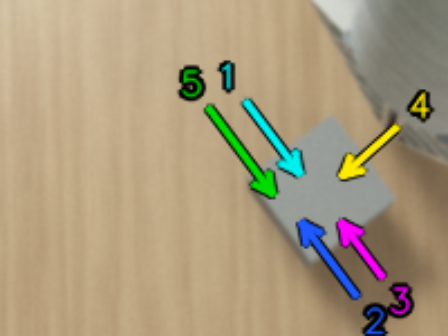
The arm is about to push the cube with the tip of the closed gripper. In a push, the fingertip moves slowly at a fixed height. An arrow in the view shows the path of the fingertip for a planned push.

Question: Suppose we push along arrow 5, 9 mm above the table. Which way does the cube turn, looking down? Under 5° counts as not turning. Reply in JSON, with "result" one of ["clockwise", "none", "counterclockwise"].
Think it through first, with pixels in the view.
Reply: The push goes from (209, 108) to (272, 193).
In the view, it goes mostly down.
The center of mass is at (319, 194).
The push's line passes left of the center of mass.
Pushing down, left of the center of mass, turns it counterclockwise.
Answer: {"result": "counterclockwise"}
